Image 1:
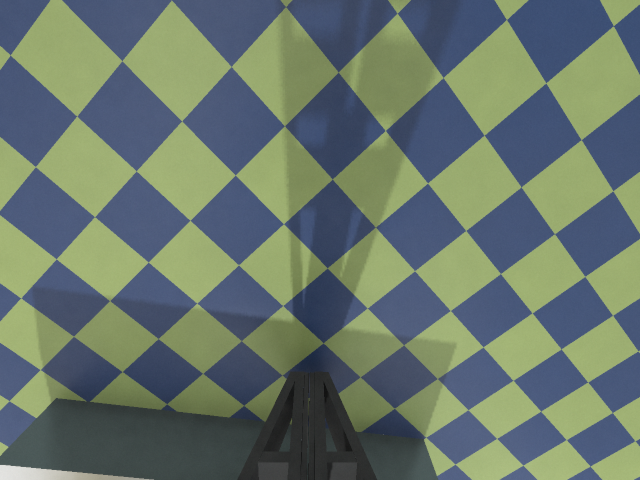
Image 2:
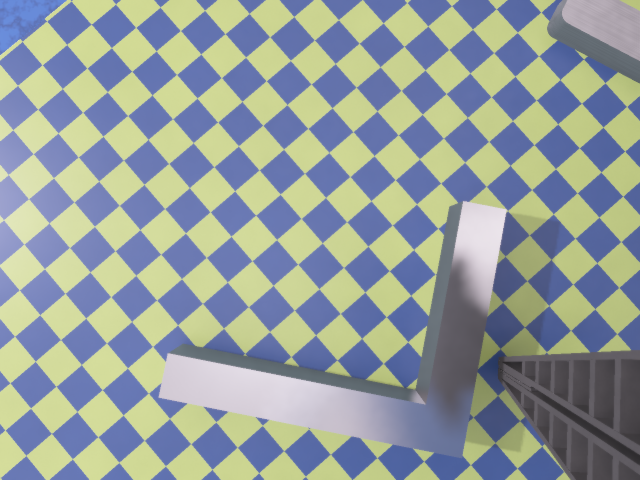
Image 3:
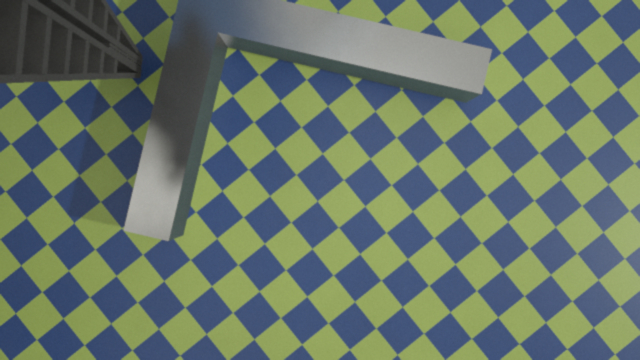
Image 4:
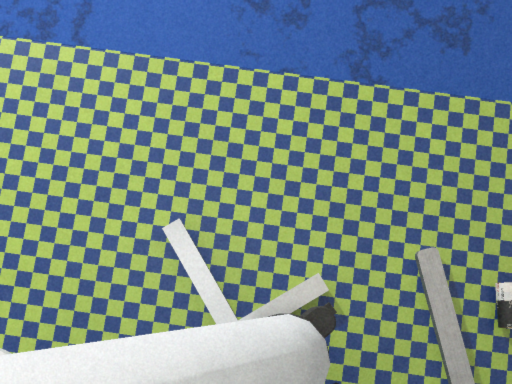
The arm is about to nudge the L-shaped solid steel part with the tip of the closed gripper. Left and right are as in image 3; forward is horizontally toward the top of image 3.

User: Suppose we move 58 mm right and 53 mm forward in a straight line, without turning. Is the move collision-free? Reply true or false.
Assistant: false
